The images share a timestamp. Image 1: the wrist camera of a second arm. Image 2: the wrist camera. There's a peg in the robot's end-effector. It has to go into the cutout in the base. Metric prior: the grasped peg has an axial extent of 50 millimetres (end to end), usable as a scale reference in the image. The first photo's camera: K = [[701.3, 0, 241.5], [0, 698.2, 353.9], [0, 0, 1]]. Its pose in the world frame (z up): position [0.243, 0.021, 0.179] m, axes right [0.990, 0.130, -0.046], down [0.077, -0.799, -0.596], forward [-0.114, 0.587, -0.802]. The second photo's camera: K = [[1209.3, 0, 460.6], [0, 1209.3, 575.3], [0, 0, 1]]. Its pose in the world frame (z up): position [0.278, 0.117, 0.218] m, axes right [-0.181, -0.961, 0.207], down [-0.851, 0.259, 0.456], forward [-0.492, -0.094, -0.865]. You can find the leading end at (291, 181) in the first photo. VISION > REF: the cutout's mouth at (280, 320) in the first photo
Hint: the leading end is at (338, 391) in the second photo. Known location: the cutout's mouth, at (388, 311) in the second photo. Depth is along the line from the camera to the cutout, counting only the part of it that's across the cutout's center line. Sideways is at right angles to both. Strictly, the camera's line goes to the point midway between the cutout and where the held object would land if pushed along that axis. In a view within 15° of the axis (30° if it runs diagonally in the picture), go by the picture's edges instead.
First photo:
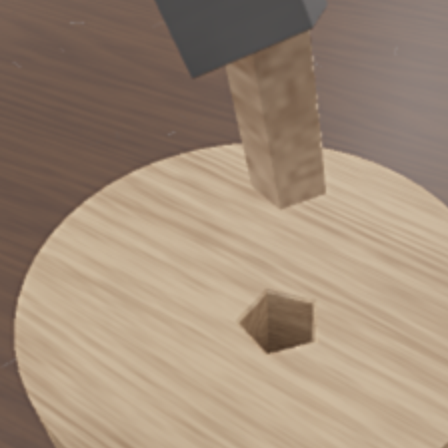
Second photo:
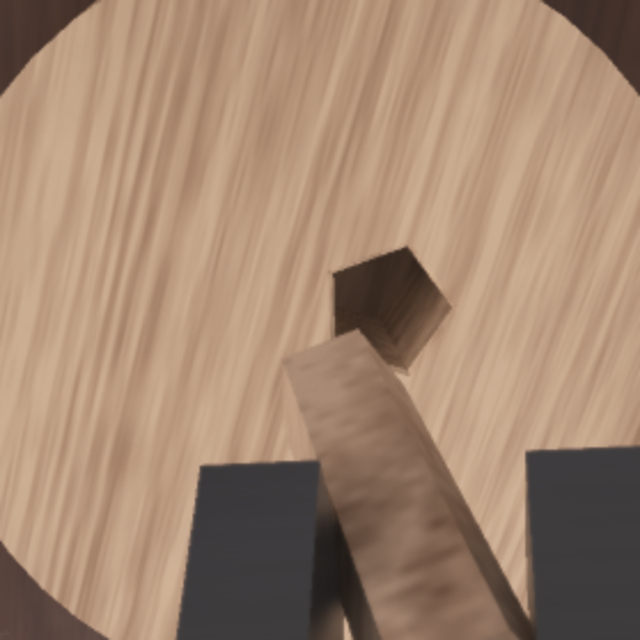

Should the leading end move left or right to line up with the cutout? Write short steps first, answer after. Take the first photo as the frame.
Leading end at (291, 181), cutout at (280, 320)
Gap along the axis ≈ 25.7 mm
Pushed straight in, it lands at (290, 285)
Its miss has a component of 10.0 px right
Scale that way ≈ 5.23 px/mm
Offset = 10.0 / 5.23 = 1.9 mm
Answer: Left
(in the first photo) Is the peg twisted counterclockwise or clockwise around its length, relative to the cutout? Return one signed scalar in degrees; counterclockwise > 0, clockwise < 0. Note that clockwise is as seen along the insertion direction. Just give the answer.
+1
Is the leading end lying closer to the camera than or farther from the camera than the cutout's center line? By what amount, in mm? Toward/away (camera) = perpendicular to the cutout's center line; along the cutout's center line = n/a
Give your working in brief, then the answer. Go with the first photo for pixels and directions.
The first photo: leading end at (291, 181), cutout at (280, 320)
The second photo: leading end at (338, 391), cutout at (388, 311)
Let g be the gap along the axis, d the offset away from the first photo's camera, and s the offset to the right in the first photo
s ≈ 1.9 mm
In the first photo it looks 23.2 mm out along the axis: 0.63 g + 0.77 d - 0.01 s = 23.2
In the second photo it looks -8.3 mm across the axis (right is positive): -0.98 d + 0.21 s = -8.3
Solving: g = 26.0 mm, d = 8.9 mm
Answer: 8.9 mm farther
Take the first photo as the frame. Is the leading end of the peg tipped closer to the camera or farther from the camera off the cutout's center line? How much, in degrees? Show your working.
If it were straight, the peg would be seen about 50° from end-on
It's seen about 49° from end-on
Its rear end leans 50 - 49 = 1° closer to the camera, so its leading end points farther from the camera
Answer: 1° farther
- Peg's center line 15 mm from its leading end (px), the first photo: (279, 104)
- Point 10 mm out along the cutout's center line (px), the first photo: (280, 284)
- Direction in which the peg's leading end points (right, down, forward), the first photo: [0.18, 0.57, 0.80]
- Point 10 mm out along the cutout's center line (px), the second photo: (402, 335)
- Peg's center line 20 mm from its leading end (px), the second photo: (380, 490)
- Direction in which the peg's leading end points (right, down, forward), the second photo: [-0.26, -0.55, 0.79]
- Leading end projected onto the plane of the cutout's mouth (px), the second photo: (312, 320)
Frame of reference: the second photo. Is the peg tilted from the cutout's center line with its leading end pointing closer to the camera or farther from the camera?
Closer
